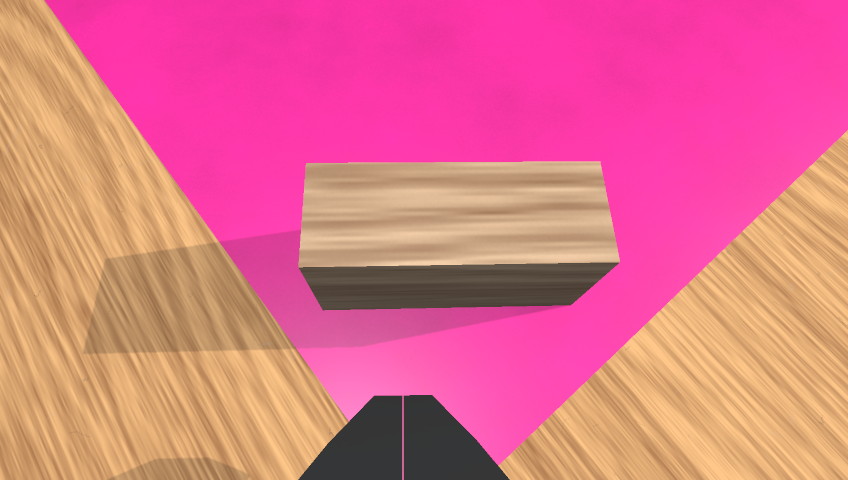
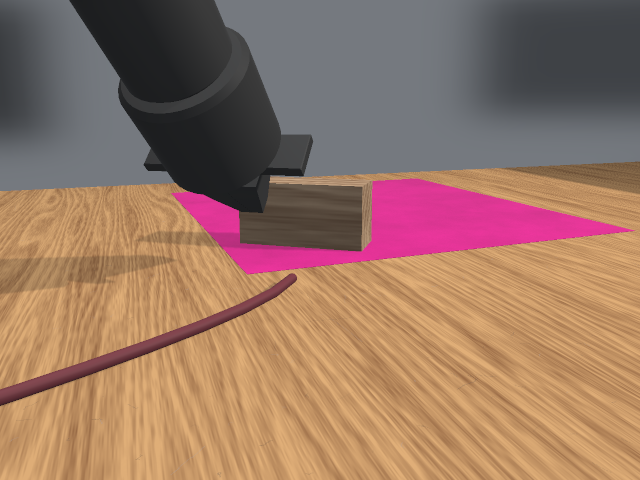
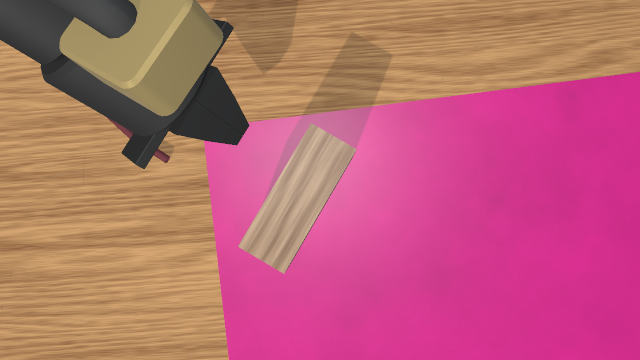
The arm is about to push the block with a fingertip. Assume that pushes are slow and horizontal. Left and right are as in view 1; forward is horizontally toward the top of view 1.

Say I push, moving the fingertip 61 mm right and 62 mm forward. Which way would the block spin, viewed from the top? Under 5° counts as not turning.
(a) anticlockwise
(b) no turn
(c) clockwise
a
